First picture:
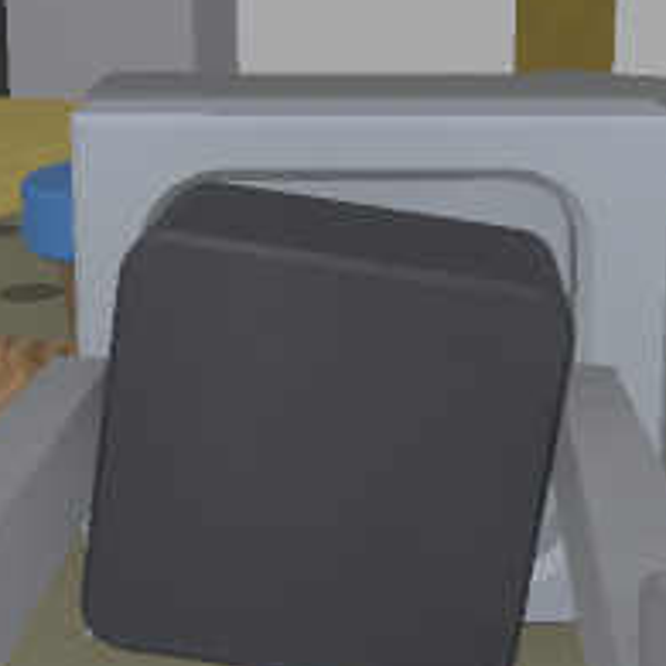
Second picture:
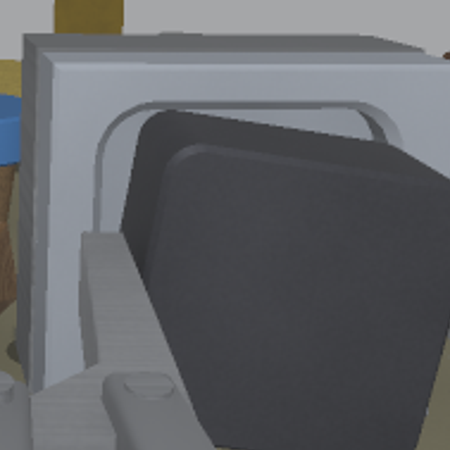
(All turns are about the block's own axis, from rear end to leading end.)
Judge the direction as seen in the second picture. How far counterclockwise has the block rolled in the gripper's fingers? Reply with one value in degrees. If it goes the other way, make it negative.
-8
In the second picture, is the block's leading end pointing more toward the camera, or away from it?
Away
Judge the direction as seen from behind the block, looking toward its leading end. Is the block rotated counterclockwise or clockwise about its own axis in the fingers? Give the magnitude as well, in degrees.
Clockwise, 8°
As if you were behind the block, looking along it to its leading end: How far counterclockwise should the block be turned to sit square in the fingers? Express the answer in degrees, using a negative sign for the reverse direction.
+8
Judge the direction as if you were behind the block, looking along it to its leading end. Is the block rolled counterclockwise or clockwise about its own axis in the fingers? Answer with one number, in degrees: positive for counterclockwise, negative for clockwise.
-8
